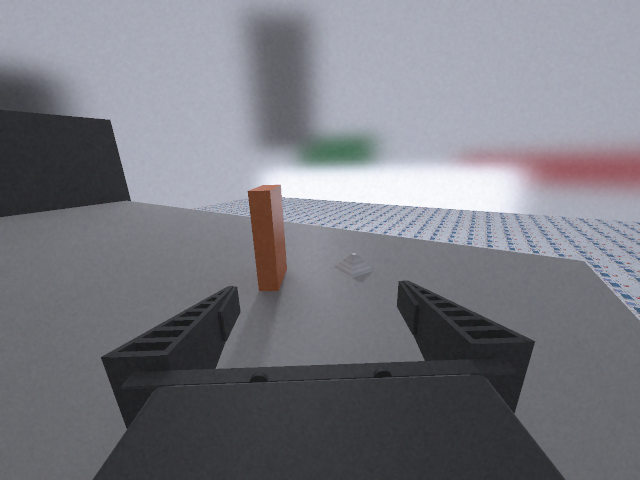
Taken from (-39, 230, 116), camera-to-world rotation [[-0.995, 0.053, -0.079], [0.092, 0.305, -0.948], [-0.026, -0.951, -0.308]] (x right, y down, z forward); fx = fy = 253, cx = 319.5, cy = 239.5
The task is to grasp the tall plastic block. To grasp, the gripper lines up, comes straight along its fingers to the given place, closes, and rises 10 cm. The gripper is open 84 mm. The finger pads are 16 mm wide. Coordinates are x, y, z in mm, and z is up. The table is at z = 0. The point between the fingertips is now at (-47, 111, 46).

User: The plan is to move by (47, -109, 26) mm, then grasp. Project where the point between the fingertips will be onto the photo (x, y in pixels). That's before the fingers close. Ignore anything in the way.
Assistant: (254, 210)

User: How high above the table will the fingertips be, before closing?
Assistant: 72 mm

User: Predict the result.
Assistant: It's held firmly, and lifts cleanly.
